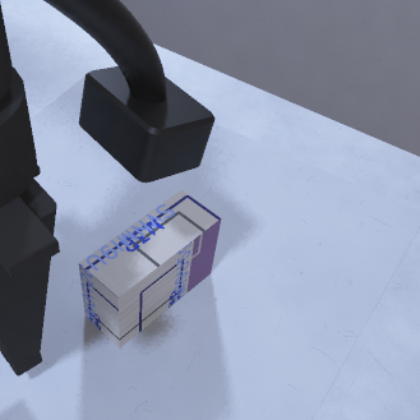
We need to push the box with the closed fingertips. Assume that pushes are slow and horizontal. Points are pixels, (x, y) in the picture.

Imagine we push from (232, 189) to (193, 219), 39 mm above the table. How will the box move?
It slides along with almost no turn.
